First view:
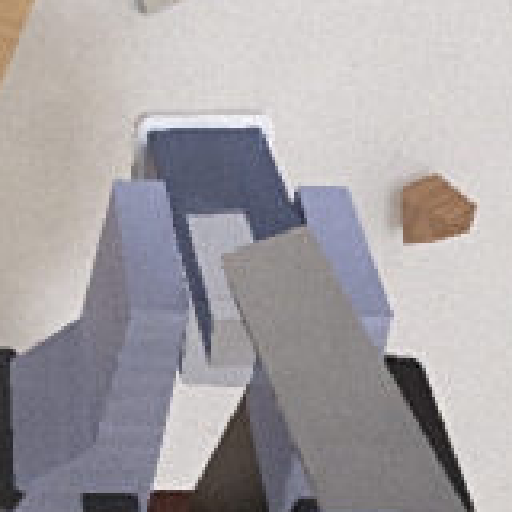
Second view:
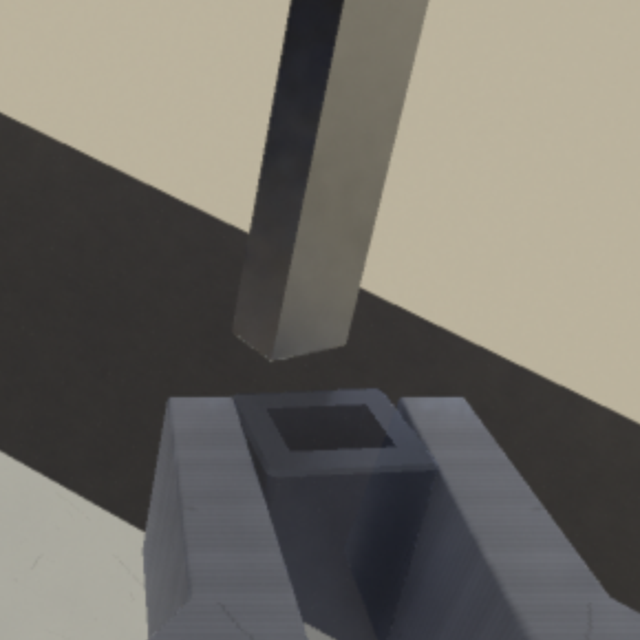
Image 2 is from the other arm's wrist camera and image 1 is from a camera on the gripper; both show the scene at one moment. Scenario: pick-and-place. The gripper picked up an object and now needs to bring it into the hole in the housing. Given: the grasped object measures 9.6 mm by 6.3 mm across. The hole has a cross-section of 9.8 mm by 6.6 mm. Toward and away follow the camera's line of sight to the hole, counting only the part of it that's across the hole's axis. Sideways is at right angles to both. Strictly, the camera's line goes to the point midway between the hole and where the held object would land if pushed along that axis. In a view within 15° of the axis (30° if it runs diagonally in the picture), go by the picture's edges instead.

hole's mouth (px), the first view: x=255, y=342
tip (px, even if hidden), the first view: x=268, y=260
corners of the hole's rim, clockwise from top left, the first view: x=213, y=319, x=303, y=317, x=296, y=365, x=208, y=367
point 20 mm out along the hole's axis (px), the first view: x=290, y=459
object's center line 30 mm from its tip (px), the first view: x=350, y=431
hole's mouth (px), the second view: x=329, y=427
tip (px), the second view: x=287, y=343
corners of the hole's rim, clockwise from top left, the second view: x=265, y=408, x=365, y=404, x=396, y=446, x=289, y=451
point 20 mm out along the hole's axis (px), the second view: x=371, y=233
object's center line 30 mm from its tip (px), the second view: x=348, y=51
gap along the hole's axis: 2 mm
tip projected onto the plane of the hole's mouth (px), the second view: x=284, y=357
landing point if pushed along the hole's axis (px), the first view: x=265, y=252
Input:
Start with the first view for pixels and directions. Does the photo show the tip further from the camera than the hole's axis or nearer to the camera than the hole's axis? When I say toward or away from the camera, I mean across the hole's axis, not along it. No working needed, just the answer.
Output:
nearer
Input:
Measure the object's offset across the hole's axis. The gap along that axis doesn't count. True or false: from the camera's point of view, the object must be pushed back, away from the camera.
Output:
True
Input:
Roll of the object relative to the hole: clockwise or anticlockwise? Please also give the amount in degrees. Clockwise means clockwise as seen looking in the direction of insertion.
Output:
anticlockwise, 20 degrees
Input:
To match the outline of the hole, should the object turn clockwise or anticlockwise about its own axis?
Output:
clockwise
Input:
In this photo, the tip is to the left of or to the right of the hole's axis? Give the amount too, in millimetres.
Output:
right, 4 mm
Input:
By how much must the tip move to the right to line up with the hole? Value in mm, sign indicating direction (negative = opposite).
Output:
-4
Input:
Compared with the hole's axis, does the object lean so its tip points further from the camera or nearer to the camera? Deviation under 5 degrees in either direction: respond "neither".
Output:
neither
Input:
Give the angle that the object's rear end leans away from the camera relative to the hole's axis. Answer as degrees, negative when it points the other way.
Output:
-1
